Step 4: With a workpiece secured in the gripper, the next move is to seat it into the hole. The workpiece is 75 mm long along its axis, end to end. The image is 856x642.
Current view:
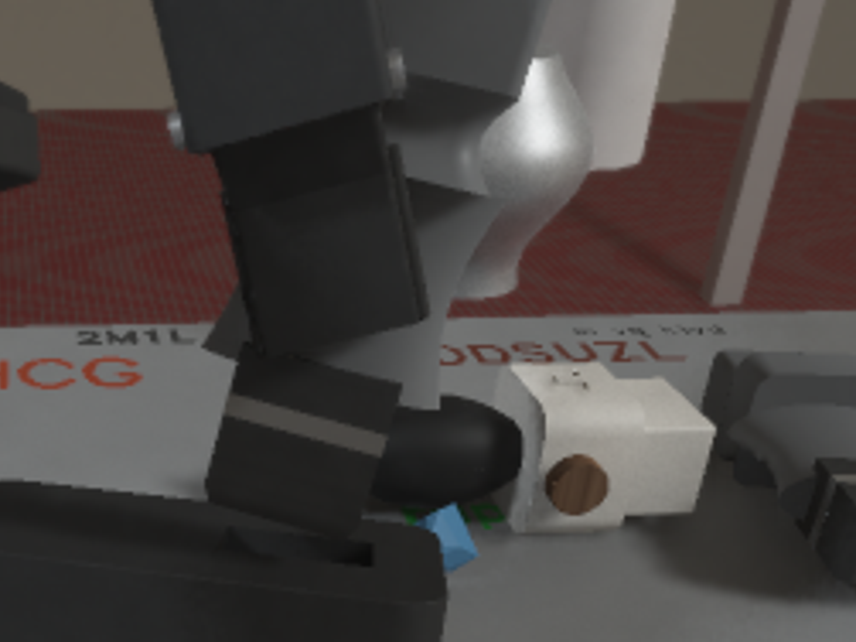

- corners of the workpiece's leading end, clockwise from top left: (220, 482), (347, 517), (343, 541), (209, 502)
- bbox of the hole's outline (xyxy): [216, 525, 374, 567]
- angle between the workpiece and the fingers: 28 deg
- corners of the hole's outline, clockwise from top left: (227, 525), (374, 542), (372, 567), (216, 548)
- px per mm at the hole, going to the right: 6.5
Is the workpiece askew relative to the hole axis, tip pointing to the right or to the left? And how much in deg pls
left, 10 deg
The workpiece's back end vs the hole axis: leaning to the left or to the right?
right
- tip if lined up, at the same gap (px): (302, 499)
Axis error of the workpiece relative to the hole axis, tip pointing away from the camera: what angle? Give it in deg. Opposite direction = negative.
3
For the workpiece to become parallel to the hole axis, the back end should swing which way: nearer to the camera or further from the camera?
further
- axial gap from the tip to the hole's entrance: 7 mm
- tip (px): (279, 510)
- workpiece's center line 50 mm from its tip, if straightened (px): (318, 158)
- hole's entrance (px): (296, 545)
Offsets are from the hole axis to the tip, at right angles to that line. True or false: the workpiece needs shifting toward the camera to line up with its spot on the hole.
False
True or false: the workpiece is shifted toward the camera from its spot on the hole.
True
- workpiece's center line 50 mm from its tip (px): (380, 167)
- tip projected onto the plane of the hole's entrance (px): (274, 558)
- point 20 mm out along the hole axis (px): (311, 418)
